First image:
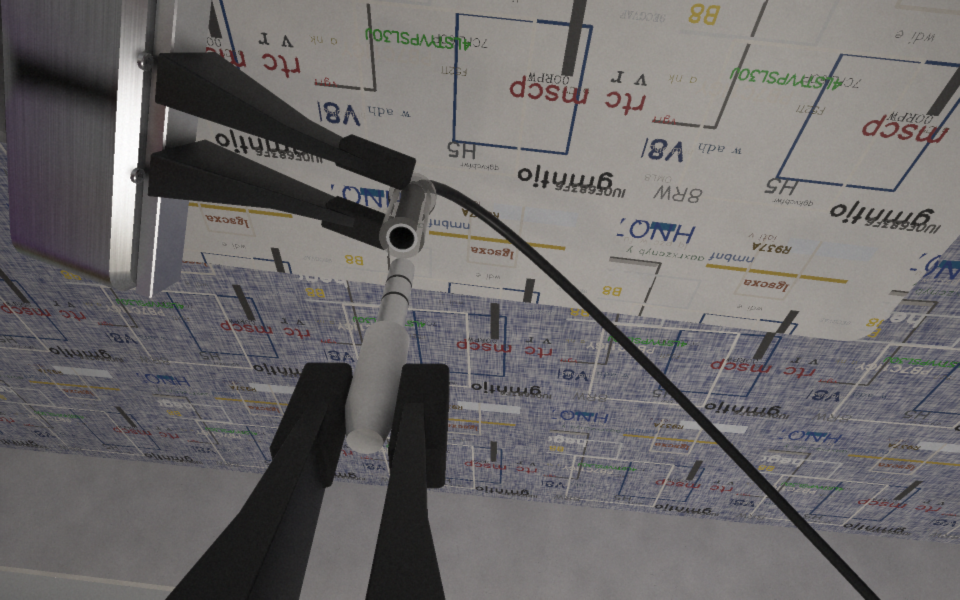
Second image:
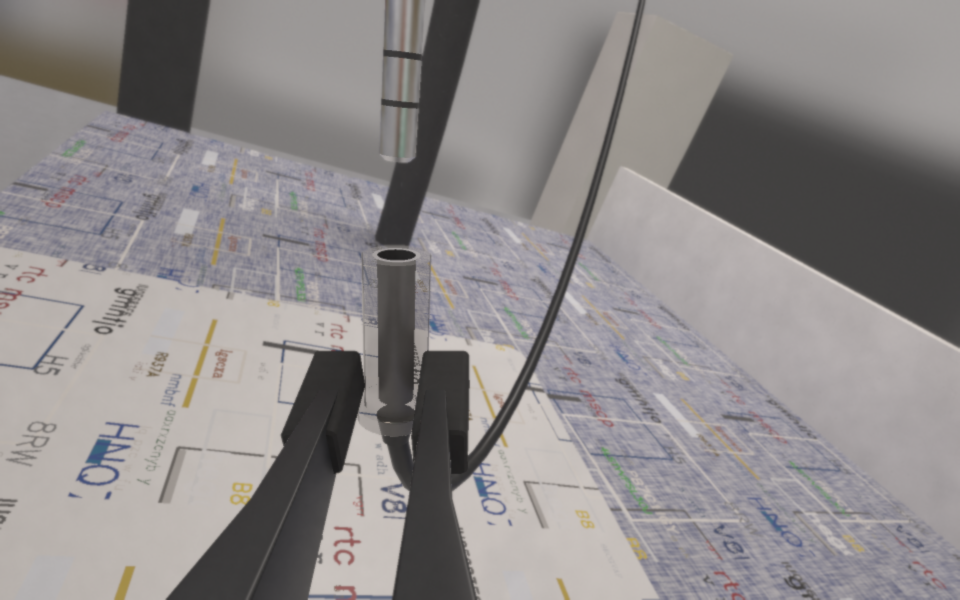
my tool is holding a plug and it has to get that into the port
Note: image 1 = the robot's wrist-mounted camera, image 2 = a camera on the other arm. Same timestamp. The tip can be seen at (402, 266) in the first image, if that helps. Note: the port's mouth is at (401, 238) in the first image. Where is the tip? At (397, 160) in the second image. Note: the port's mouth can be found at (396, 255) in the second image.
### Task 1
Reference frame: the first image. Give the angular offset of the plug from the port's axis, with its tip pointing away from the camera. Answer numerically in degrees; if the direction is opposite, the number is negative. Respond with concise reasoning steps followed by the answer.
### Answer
If it were straight, the plug would be seen about 28° from end-on
It's seen about 31° from end-on
Its back end leans 31 - 28 = 3° away from the camera, so its tip points towards the camera
Answer: -3
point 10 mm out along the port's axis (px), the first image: (397, 253)
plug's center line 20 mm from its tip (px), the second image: (403, 35)
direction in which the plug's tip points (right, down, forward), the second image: [-0.11, 0.93, 0.36]
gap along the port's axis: 16.8 mm
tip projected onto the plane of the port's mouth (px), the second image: (396, 251)
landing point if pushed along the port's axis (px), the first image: (409, 239)
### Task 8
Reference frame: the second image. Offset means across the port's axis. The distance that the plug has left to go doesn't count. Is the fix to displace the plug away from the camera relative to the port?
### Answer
No
